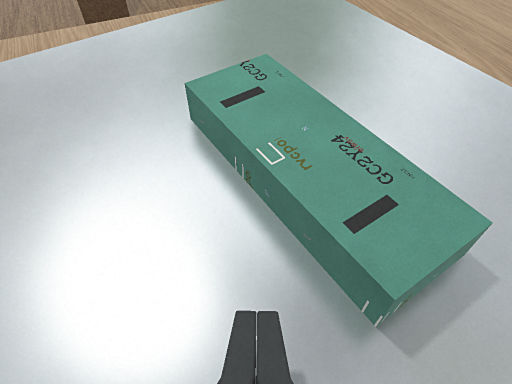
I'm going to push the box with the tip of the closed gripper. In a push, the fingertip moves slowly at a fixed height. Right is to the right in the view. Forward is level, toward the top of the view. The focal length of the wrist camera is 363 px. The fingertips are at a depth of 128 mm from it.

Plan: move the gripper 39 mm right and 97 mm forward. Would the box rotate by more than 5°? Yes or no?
Yes
